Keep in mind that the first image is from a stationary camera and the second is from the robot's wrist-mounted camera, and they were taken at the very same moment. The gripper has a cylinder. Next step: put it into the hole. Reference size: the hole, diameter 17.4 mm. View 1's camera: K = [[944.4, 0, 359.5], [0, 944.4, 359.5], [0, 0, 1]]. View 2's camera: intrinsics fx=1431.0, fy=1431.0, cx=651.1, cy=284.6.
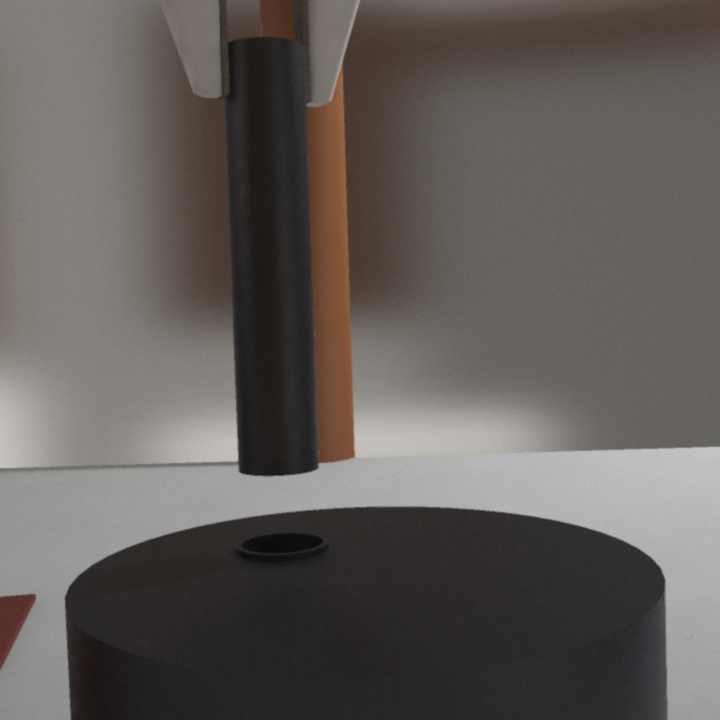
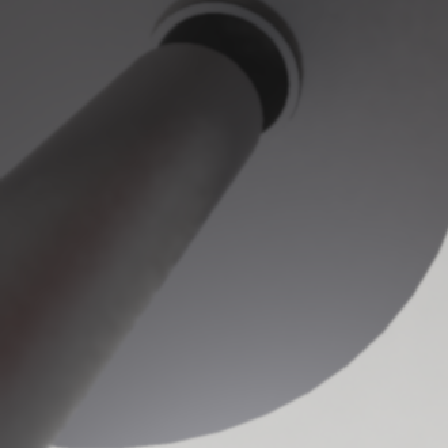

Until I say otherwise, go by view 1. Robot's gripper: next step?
It's lined up and straight, so guide it straight in.
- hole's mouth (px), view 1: (282, 542)
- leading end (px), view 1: (278, 469)
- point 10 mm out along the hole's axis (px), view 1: (280, 496)
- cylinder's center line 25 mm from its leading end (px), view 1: (274, 351)
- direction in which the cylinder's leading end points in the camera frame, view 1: [0.03, 1.00, 0.06]
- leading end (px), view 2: (190, 113)
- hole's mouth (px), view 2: (221, 78)
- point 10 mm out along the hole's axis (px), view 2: (202, 100)
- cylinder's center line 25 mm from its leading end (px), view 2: (127, 184)
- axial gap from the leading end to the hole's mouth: 16 mm
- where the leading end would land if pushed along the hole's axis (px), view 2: (221, 77)
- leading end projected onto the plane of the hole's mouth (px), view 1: (281, 543)
